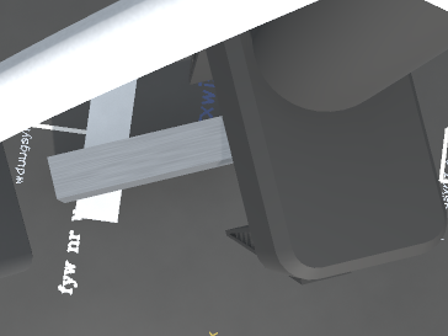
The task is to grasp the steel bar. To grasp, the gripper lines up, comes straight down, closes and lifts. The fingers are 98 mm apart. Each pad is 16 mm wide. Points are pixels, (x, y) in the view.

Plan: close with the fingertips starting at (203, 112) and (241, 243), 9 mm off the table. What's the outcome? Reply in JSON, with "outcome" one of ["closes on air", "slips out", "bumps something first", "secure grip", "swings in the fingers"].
{"outcome": "swings in the fingers"}
